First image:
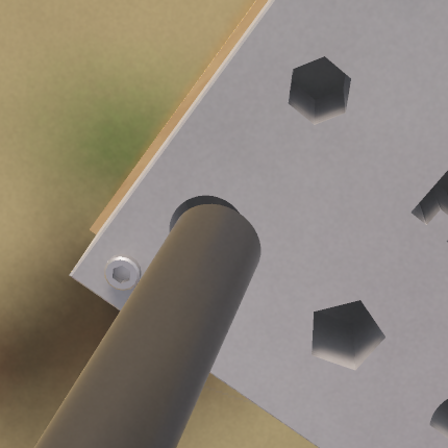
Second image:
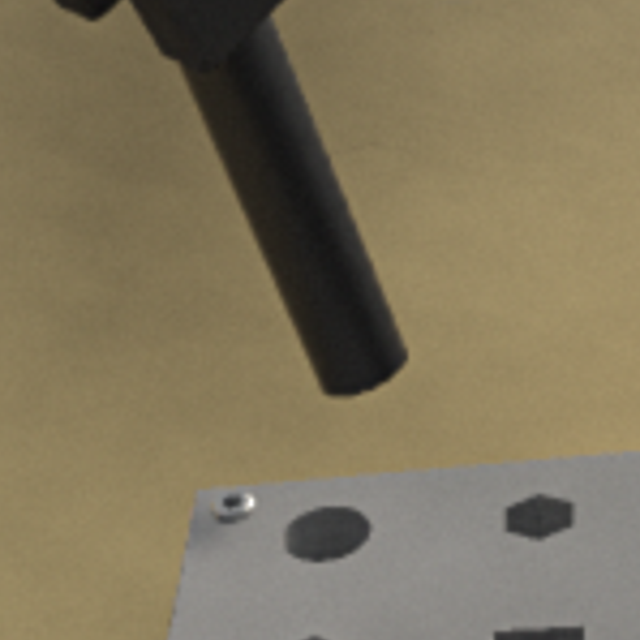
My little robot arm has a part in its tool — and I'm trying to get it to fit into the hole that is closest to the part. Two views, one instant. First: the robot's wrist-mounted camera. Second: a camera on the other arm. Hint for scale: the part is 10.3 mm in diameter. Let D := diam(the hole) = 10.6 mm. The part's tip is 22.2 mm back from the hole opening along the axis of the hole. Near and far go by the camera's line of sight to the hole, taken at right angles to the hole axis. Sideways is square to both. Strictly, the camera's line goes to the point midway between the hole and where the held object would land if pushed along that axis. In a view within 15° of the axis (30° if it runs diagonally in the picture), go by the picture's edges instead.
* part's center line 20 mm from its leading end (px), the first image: (164, 343)
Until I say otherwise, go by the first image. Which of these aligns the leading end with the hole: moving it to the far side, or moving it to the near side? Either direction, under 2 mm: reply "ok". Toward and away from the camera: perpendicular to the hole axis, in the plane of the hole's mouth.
far side
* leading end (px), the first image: (216, 245)
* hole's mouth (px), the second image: (326, 533)
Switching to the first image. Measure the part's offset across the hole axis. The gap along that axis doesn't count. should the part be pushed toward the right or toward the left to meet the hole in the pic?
toward the left
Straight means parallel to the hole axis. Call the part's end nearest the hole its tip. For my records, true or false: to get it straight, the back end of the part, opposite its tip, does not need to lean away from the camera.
True
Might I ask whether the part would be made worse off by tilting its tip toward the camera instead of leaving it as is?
Yes
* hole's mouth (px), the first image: (207, 233)
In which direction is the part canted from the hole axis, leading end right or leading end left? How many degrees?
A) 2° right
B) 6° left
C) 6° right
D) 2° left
C
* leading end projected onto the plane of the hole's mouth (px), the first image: (232, 191)
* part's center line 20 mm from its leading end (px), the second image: (299, 216)
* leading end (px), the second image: (363, 368)
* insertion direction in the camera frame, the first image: [-0.01, -0.44, 0.90]
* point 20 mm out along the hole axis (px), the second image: (304, 395)
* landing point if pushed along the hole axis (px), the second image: (384, 525)
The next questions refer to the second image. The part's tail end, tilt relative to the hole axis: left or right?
left
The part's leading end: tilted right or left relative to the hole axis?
right
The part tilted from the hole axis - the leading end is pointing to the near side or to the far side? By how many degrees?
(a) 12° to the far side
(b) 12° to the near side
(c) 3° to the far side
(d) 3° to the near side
d
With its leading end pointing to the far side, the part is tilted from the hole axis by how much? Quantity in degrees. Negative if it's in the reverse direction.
-3
